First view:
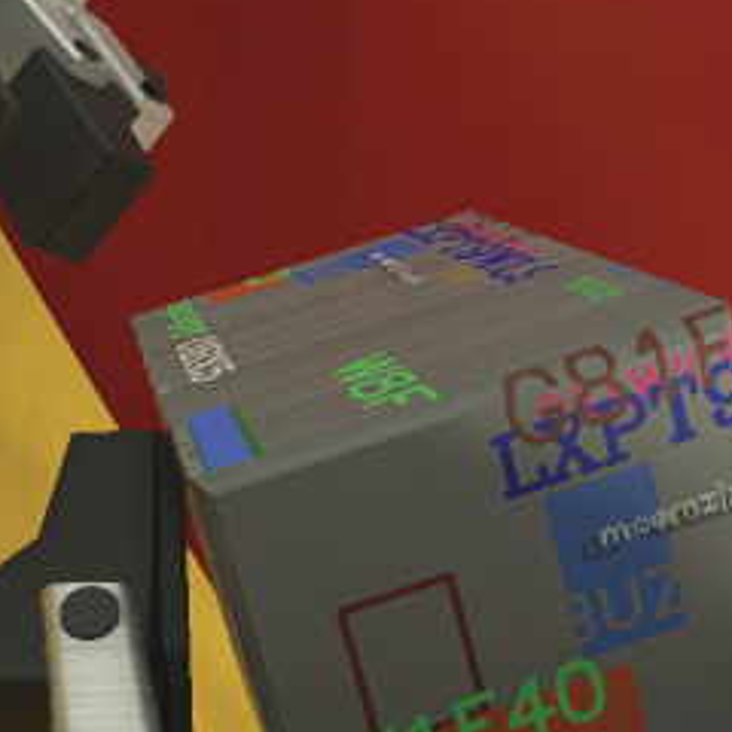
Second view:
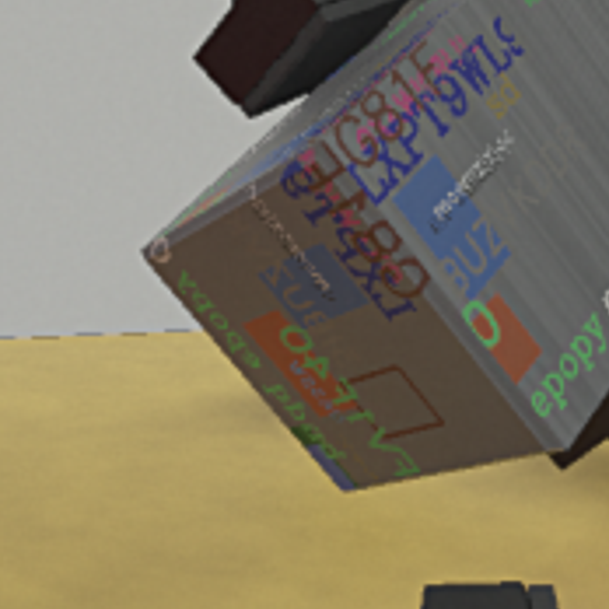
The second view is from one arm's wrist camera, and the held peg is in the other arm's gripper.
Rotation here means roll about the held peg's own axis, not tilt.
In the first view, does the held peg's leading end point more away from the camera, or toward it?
away

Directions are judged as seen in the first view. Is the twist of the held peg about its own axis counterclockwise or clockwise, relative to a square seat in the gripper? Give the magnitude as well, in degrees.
counterclockwise, 14.5°

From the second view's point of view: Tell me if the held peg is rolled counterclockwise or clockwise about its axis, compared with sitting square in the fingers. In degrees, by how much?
clockwise, 14.5°

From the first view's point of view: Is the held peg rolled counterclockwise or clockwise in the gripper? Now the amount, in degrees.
counterclockwise, 14.5°
